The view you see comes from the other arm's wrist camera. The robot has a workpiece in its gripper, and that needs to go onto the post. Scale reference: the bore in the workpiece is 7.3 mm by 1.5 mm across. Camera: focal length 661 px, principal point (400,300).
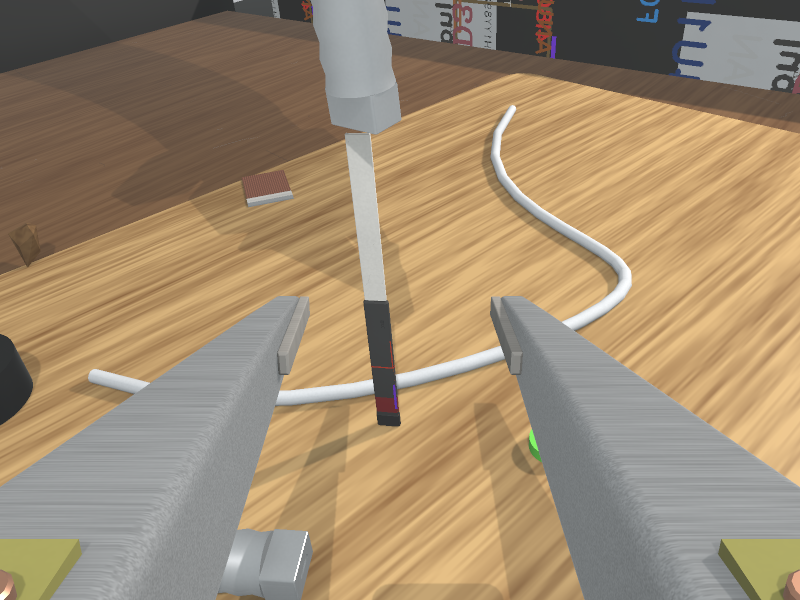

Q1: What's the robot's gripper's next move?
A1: Tilt the workpiece's tail end 2.9 degrees to the right, pivoting on its bottom. Roll it 29.7 degrees anticlockwise, as seen from its tail end. Shift the workpiece 2.6 mm to the left and 2.2 mm away from the viewer. Then push it straight on.
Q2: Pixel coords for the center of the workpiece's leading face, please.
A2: (366,122)
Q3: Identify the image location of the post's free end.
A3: (357,133)
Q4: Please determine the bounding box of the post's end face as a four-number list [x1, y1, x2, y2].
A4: [344, 132, 370, 134]
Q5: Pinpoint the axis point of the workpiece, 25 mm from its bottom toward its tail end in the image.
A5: (350,21)
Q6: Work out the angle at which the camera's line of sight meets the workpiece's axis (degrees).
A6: 68.5 degrees
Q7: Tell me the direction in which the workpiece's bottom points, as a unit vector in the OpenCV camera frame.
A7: [0.12, 0.79, 0.60]
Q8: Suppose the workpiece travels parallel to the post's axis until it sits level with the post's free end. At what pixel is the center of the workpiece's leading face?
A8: (367,135)
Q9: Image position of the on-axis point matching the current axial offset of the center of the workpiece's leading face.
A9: (356,120)
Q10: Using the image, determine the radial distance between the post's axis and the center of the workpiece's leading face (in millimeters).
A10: 3.4 mm
